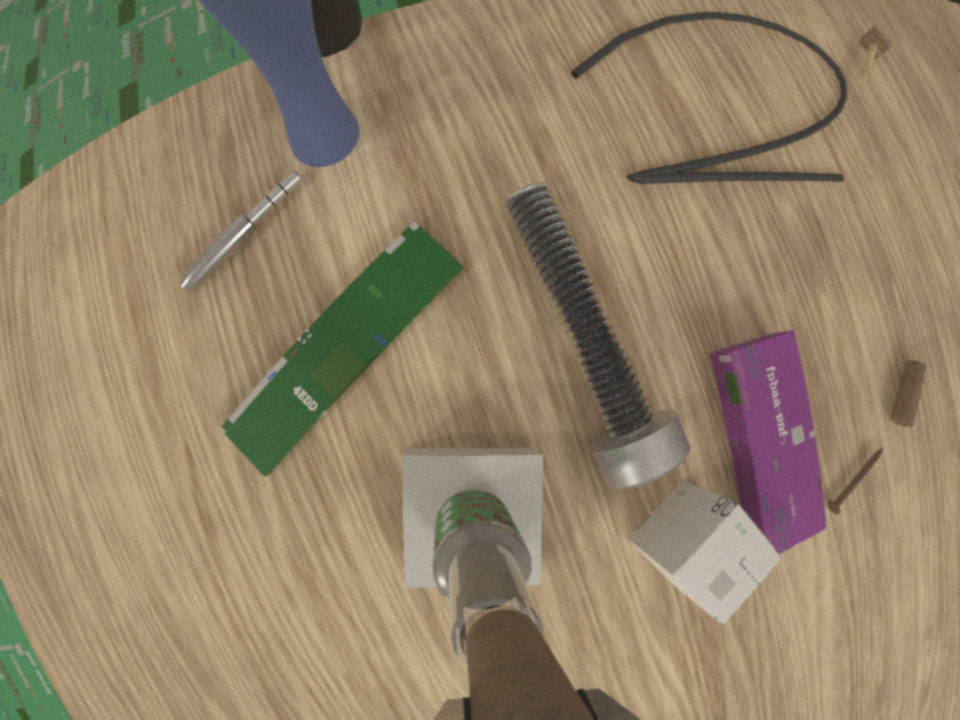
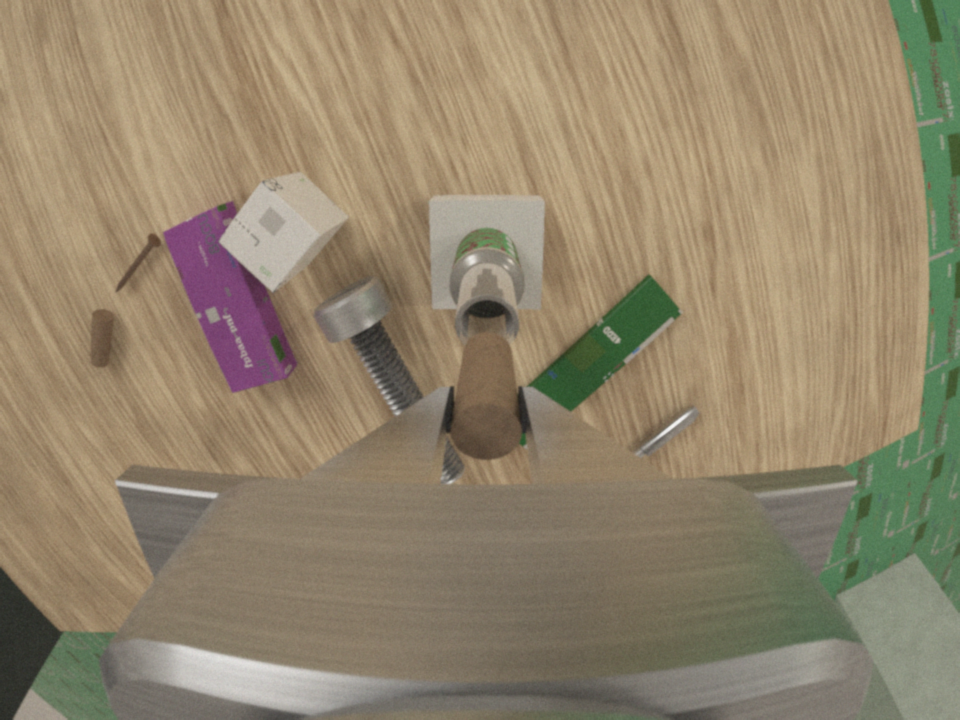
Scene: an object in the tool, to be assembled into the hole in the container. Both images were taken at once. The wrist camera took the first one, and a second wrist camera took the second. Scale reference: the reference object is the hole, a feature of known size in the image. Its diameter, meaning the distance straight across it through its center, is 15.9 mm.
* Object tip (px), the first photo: (503, 642)
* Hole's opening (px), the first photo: (498, 638)
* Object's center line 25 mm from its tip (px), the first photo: (525, 712)
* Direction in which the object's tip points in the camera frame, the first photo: [-0.09, 0.12, 0.99]
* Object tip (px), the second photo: (487, 353)
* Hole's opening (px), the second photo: (487, 325)
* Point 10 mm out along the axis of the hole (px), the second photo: (487, 338)
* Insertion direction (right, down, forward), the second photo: [0.00, -0.43, 0.90]
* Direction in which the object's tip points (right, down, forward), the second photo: [0.01, -0.49, 0.87]
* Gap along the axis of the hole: 10.3 mm
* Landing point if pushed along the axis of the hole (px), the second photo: (487, 339)
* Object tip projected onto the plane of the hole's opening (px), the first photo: (497, 618)
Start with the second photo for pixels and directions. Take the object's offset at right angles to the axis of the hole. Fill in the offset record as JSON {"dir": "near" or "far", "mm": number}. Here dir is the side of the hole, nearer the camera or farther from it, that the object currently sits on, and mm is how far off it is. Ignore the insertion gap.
{"dir": "far", "mm": 4.7}
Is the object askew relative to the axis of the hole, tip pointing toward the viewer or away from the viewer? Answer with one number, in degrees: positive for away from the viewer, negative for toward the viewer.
-4
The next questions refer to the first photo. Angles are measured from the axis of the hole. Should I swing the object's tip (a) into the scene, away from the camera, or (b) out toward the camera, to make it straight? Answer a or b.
b
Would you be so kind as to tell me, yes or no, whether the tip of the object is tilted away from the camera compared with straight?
Yes
